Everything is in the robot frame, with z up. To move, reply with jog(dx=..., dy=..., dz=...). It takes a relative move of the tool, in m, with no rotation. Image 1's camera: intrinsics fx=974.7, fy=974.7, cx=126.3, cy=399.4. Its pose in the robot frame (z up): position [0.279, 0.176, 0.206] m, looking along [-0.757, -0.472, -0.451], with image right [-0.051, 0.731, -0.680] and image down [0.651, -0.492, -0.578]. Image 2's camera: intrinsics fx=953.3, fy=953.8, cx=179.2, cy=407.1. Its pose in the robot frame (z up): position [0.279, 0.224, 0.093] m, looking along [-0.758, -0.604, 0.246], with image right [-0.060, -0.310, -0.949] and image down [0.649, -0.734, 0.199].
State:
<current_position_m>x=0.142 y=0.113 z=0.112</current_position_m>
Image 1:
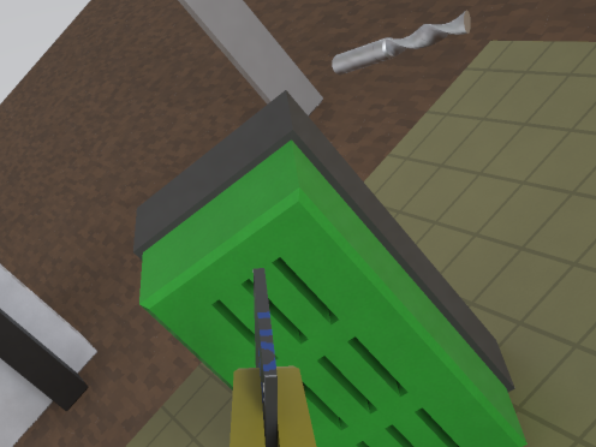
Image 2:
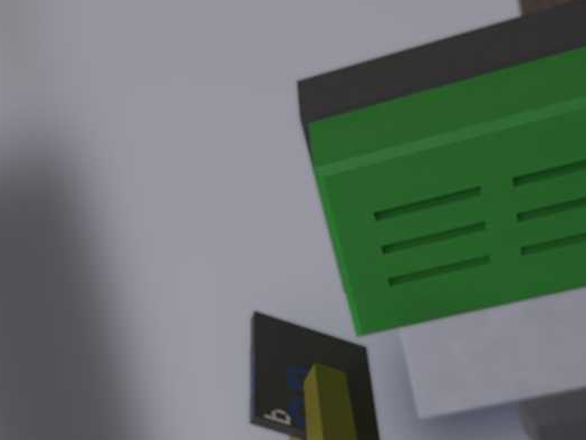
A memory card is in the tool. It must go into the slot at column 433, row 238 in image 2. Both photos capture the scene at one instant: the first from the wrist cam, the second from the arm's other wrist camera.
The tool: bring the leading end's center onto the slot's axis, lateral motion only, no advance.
jog(dx=0.000, dy=-0.014, dz=-0.029)
